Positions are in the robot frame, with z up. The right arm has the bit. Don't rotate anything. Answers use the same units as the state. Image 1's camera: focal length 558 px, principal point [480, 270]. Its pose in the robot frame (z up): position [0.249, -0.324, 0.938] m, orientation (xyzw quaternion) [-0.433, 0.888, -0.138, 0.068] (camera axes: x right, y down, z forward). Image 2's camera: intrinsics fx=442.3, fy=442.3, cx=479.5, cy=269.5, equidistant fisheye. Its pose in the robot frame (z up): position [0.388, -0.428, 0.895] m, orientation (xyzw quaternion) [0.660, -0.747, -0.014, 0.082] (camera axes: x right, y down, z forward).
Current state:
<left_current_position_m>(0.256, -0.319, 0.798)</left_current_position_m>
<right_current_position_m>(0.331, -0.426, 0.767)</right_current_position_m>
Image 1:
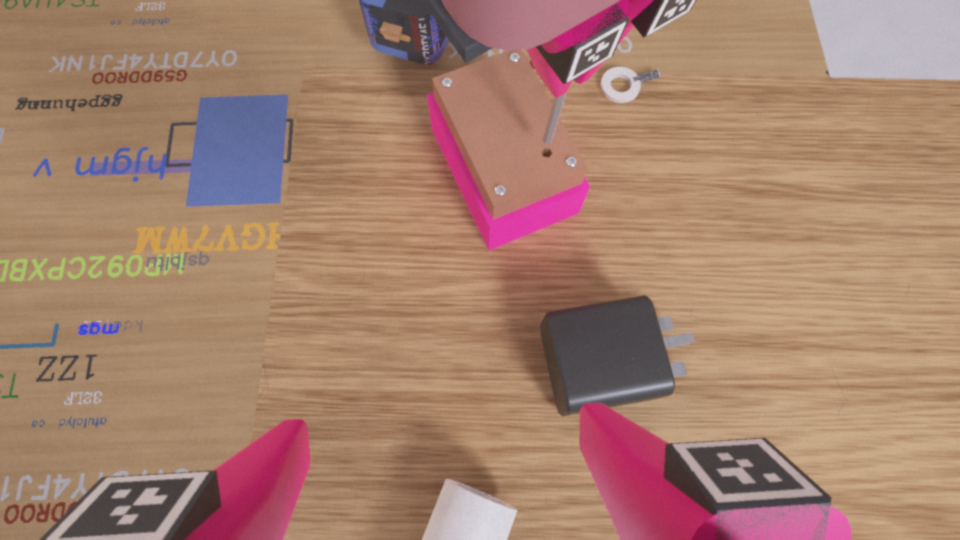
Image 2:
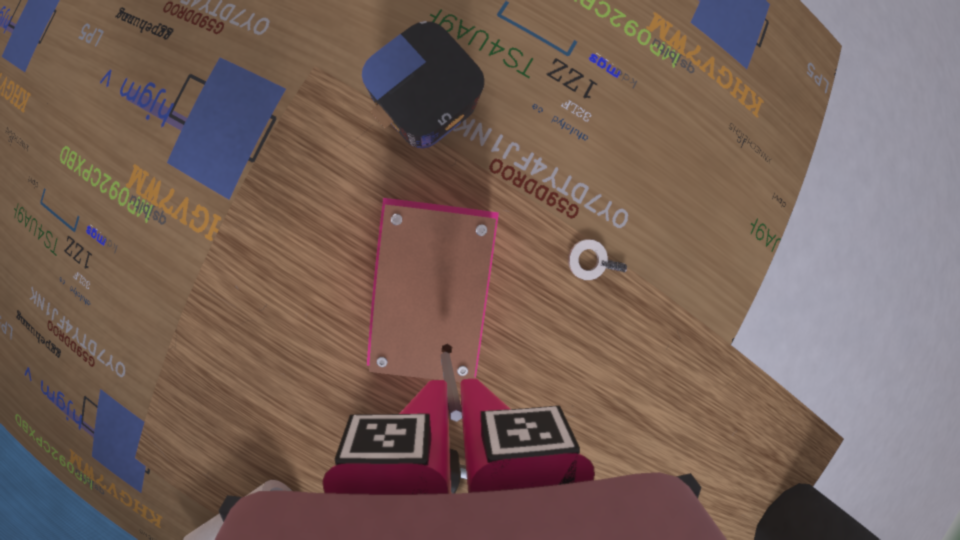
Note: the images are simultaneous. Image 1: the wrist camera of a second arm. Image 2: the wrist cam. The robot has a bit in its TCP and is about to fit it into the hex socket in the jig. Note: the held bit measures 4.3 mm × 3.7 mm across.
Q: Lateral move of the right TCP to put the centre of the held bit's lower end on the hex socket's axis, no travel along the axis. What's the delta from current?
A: (-0.001, -0.001, 0.000)
